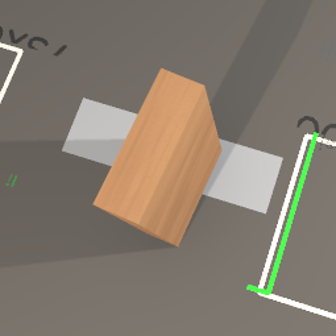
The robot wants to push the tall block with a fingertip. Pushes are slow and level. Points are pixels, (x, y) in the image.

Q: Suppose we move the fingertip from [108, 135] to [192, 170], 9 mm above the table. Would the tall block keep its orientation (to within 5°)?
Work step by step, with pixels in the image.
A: In the image, it goes mostly right.
The center of mass is at [170, 171]. Projected to the push's height, it's at [182, 187].
The push's line passes above the center of mass.
Pushing right, above the center of mass, turns it clockwise.
Answer: No.
